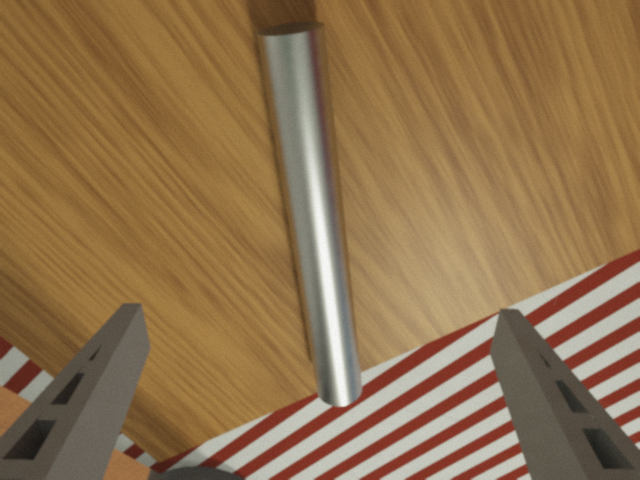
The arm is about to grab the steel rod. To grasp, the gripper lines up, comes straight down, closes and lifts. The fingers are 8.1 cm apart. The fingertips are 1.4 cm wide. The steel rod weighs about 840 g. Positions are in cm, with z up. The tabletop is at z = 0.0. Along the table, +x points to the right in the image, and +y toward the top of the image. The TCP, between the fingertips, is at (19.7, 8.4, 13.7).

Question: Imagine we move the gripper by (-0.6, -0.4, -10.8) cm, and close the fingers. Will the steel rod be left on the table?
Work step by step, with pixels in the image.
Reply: Open fingertips: (210, 160) and (407, 162)
Their height above the table: 2.9 cm
Way in: clear.
Between the pads: nothing. They close 0.2 cm short of it.
Answer: Yes.

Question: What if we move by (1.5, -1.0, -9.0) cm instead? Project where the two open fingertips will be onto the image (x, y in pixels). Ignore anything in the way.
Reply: (255, 193) and (464, 196)

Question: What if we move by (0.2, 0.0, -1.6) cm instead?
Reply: (173, 285) and (486, 289)

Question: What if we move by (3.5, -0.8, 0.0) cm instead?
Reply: (299, 354) and (636, 359)
